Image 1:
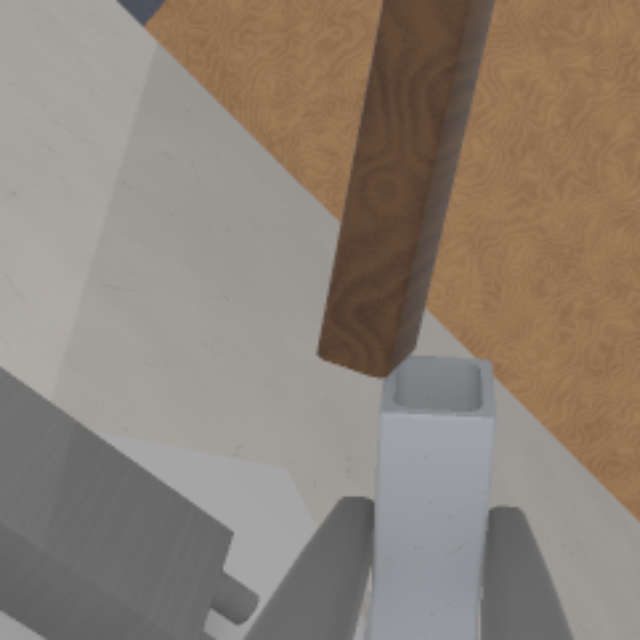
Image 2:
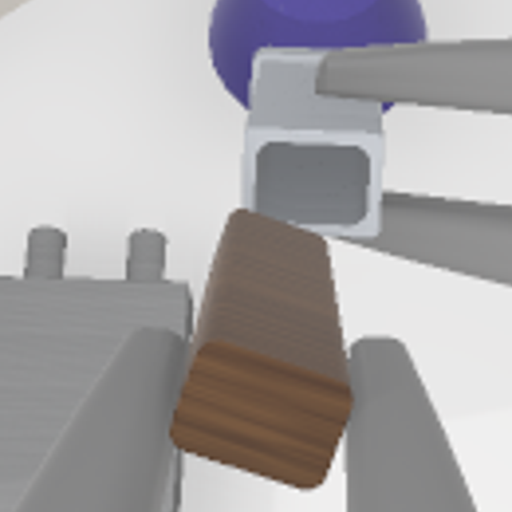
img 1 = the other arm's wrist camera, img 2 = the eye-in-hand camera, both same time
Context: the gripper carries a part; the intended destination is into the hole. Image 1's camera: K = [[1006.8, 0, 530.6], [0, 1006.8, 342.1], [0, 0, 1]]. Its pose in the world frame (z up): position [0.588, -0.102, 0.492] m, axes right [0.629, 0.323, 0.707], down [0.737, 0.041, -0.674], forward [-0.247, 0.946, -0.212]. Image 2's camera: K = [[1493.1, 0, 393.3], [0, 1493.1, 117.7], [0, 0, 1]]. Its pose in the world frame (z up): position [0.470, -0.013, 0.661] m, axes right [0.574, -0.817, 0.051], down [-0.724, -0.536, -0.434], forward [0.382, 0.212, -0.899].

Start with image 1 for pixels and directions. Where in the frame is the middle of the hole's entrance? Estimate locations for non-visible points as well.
x=439, y=384
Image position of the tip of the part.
x=367, y=350
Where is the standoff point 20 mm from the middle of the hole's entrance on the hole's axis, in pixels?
x=447, y=261
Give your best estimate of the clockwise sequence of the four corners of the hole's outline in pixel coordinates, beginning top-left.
x=399, y=358, x=480, y=363, x=483, y=412, x=393, y=407
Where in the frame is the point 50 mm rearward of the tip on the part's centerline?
x=434, y=32
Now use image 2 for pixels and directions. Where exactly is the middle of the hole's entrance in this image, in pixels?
x=312, y=184
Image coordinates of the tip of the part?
x=269, y=256
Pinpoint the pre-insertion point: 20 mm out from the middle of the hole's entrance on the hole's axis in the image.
x=310, y=223
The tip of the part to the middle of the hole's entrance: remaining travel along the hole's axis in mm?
2.4 mm
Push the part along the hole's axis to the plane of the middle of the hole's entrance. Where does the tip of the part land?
x=270, y=251
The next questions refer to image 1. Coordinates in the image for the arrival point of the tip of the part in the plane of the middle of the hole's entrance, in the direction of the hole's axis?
x=367, y=363
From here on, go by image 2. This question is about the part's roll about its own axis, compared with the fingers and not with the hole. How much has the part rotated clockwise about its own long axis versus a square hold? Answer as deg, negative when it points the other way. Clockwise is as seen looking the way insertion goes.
17.1
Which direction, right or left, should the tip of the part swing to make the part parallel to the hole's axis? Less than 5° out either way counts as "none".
none
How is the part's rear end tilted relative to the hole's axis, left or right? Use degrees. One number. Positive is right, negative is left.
1.1
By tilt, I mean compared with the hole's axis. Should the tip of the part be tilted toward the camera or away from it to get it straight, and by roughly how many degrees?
Toward the camera, 8.8°
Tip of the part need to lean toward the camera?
Yes
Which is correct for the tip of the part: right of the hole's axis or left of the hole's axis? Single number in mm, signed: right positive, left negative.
-5.6
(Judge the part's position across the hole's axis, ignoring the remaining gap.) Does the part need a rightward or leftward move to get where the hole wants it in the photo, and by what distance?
Rightward, 5.6 mm
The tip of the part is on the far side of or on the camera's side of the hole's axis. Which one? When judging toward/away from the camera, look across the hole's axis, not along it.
far side
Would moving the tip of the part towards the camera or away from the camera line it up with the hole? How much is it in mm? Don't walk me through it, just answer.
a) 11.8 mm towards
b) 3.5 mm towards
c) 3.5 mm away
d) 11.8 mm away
a
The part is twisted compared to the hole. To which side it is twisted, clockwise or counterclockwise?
Clockwise
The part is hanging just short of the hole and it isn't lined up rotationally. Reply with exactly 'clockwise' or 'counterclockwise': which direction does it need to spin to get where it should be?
counterclockwise
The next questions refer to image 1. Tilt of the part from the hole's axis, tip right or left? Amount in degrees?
left, 8.7°
